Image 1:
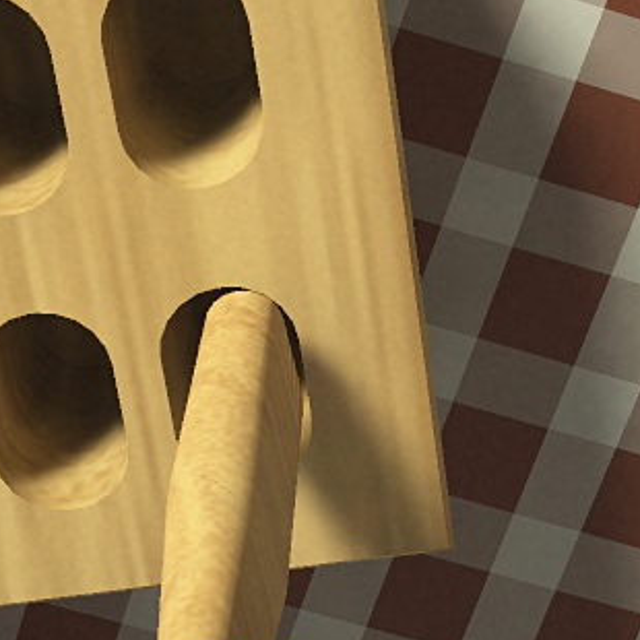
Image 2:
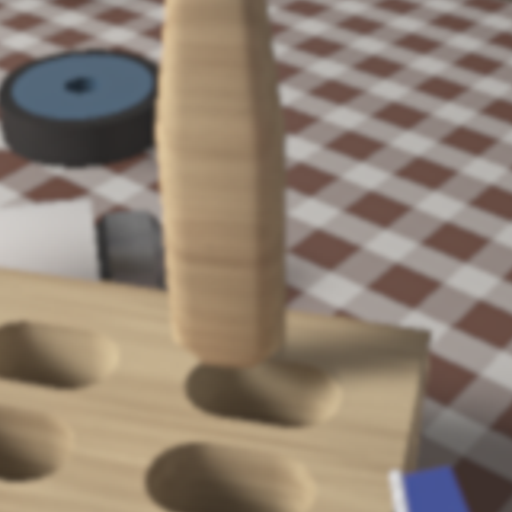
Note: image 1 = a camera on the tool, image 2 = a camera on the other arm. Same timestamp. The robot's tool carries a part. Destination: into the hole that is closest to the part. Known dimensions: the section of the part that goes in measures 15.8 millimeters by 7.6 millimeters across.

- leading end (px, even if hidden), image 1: [257, 348]
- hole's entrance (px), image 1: [236, 388]
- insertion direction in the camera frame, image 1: [0.01, -0.37, 0.93]
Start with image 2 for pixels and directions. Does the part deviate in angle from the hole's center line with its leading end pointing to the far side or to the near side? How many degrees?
3.2° to the far side
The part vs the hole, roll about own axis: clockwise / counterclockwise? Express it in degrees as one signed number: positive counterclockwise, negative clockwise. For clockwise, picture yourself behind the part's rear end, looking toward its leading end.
4.5
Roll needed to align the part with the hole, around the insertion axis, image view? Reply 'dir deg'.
cw 4.5
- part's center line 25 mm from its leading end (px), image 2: [224, 211]
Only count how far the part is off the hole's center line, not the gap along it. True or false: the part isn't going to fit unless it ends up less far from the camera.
True
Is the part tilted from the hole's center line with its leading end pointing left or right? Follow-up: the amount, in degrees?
1.0° right
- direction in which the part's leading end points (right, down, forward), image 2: [0.01, 0.78, 0.62]
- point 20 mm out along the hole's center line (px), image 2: [262, 273]
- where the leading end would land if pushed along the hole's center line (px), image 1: [257, 336]
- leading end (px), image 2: [229, 355]
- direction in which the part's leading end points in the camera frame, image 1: [0.07, -0.37, 0.93]
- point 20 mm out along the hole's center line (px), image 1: [233, 485]
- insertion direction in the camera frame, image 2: [0.00, 0.82, 0.58]
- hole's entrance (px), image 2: [262, 389]
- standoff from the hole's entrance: 2.9 mm
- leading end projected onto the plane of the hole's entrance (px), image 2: [230, 370]
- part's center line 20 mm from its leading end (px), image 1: [242, 444]
